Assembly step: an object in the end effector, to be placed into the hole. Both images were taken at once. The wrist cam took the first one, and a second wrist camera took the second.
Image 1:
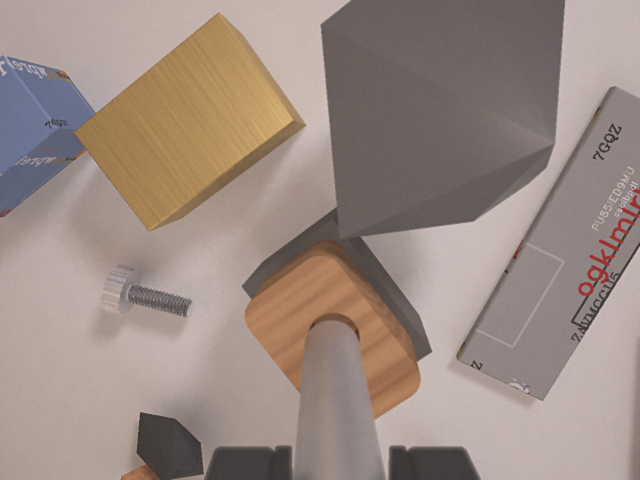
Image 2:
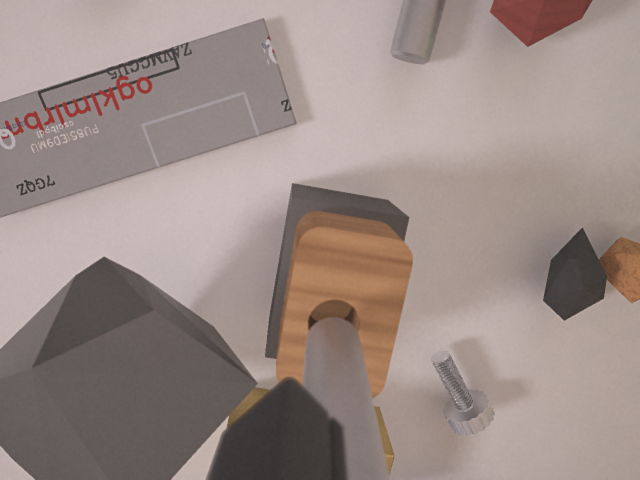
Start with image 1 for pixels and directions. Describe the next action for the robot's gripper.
Swing the object's tail end 4 deg left, pivoting on its leading end. Shift the object 1 mm to the far side. Then guide it straight in.
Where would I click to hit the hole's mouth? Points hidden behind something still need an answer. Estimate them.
(333, 337)
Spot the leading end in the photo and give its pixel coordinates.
(331, 345)
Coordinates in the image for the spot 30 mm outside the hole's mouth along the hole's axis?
(326, 388)
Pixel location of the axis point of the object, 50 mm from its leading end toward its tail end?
(338, 462)
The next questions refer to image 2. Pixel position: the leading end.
(332, 342)
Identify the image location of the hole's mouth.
(333, 324)
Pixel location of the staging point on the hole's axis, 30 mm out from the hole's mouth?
(345, 378)
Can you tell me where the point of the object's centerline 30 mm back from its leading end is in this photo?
(336, 398)
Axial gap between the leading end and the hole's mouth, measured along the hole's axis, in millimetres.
9 mm
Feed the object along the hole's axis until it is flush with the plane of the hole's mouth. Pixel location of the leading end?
(330, 328)
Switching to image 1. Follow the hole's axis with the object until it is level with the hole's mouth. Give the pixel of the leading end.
(333, 332)
